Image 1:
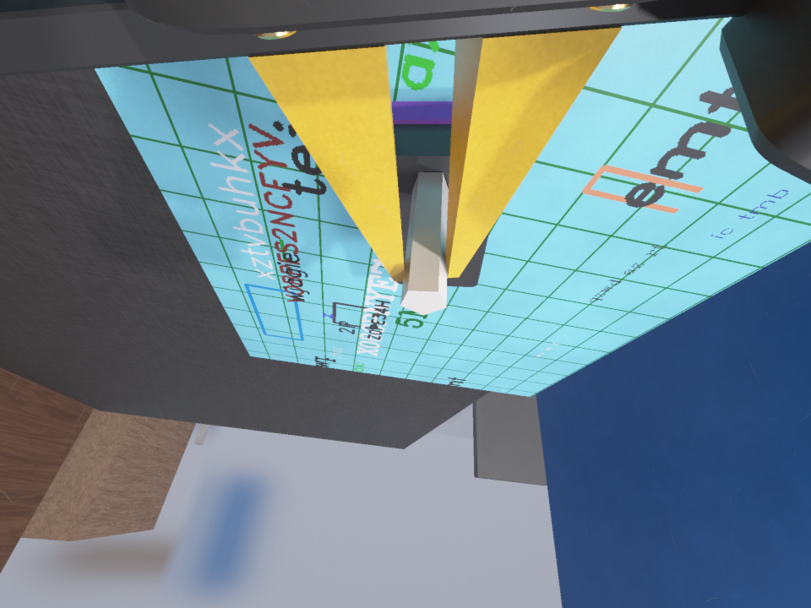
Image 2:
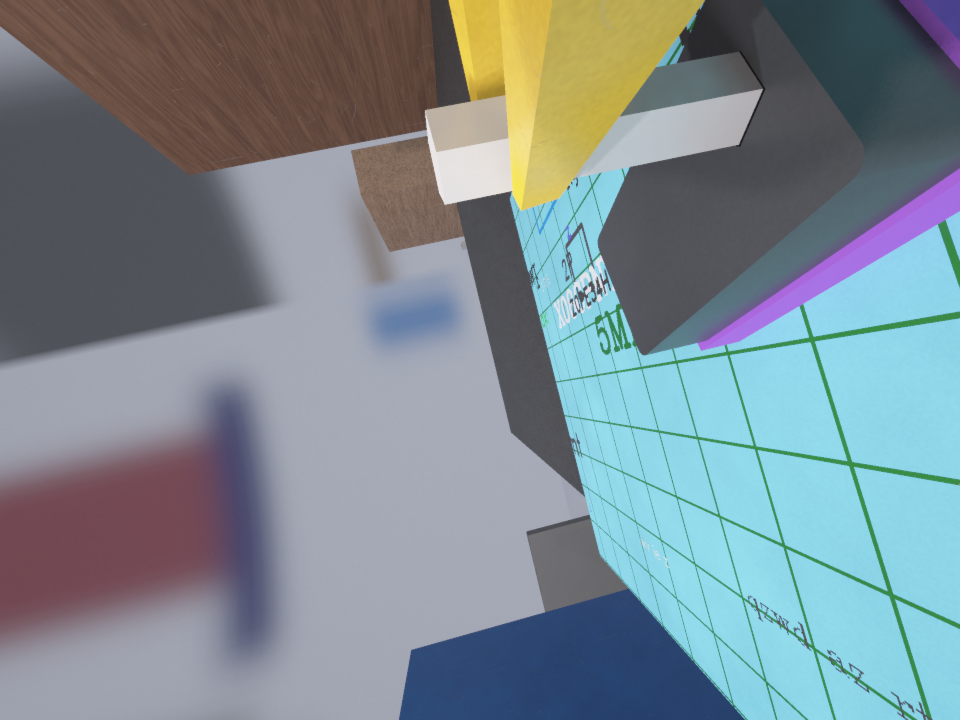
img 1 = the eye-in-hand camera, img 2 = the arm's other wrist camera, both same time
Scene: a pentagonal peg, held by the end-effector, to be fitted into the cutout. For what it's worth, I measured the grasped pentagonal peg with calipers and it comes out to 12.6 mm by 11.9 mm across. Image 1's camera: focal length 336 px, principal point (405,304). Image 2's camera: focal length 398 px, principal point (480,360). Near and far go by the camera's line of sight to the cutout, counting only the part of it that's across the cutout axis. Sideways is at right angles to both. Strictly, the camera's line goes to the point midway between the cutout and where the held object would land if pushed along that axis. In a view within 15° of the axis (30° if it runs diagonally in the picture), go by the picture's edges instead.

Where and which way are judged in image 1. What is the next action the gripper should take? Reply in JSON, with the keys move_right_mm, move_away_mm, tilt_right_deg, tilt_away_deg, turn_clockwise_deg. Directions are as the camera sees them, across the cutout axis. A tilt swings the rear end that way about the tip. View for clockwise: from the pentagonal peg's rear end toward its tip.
{"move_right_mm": 0.1, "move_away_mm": 0.1, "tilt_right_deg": 0, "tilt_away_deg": 0, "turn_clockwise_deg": 0}
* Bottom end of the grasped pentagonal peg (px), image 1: (430,185)
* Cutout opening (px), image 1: (431,185)
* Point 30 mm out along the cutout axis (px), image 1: (426,252)
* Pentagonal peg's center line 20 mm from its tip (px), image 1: (427,228)
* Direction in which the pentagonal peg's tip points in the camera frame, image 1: [0.08, -0.84, 0.53]
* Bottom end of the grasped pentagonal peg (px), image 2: (729,104)
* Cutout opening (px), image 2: (730,104)
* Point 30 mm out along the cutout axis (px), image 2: (548,140)
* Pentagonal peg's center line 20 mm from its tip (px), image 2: (609,127)
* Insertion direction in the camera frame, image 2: [0.97, -0.23, 0.07]
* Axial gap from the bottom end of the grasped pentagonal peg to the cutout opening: 0.0002 m
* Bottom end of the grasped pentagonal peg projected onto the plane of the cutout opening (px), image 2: (730,103)
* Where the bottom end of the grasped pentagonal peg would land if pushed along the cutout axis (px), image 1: (430,185)
